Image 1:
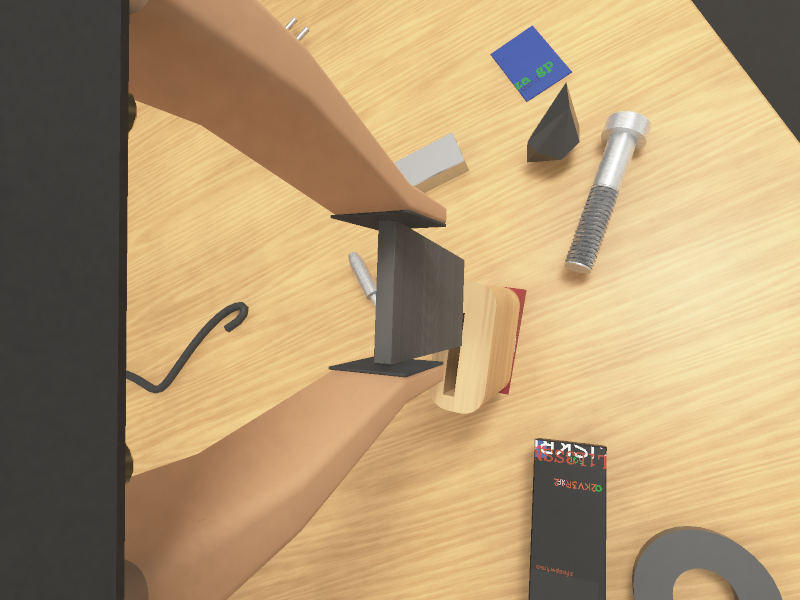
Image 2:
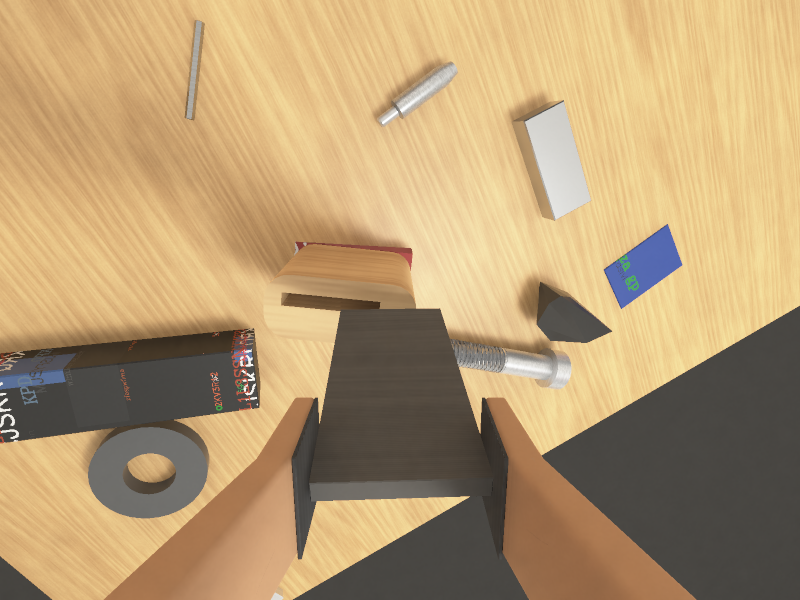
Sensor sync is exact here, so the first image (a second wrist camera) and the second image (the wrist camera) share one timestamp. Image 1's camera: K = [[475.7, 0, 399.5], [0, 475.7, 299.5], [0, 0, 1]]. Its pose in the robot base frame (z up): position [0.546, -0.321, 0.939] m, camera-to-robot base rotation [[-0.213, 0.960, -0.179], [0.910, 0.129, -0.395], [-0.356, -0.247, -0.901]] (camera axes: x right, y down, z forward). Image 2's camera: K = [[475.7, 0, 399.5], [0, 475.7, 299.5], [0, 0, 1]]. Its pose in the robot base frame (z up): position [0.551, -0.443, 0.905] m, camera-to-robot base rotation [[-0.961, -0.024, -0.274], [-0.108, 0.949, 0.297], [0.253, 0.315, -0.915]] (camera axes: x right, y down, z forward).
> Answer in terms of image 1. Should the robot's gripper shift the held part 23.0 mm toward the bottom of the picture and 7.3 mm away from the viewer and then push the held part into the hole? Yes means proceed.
No. Tilt the held part's back end 4 deg away from the viewer, pivoting on its tip. Twist it 6 deg clockwise, as seen from its back end. Then make that move, and guide it straight in.
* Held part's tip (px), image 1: (457, 302)
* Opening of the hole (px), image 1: (453, 354)
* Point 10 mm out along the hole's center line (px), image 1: (447, 356)
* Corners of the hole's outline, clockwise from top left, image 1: (453, 311), (464, 313), (454, 396), (442, 394)
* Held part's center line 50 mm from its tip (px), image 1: (427, 298)
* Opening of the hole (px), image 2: (330, 303)
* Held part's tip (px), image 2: (390, 314)
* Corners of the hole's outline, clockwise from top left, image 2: (281, 292), (380, 301), (379, 314), (280, 305)
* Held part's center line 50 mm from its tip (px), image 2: (395, 382)
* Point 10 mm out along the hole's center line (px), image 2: (327, 311)
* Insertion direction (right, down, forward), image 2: [-0.02, -0.30, 0.95]
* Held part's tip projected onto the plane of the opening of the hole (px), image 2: (390, 310)
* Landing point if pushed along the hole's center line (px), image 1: (461, 302)
